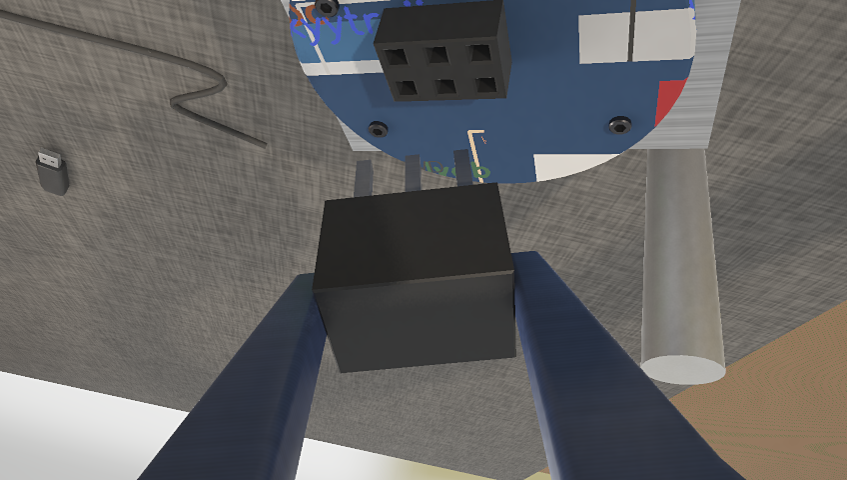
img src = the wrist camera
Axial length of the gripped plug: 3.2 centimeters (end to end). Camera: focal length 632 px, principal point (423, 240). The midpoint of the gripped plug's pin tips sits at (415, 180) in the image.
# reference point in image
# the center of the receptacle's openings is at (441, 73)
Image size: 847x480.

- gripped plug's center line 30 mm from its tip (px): (419, 313)
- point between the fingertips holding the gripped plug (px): (418, 278)
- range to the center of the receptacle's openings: 12.4 cm
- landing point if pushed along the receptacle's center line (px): (440, 72)
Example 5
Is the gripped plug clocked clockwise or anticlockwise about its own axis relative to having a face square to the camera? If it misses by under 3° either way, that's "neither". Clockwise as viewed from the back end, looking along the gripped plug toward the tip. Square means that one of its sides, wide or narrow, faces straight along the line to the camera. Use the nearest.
anticlockwise
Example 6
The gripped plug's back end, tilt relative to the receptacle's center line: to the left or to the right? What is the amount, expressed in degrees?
right, 9°
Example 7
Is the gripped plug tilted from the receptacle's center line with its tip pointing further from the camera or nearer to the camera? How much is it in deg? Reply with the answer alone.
further, 19°
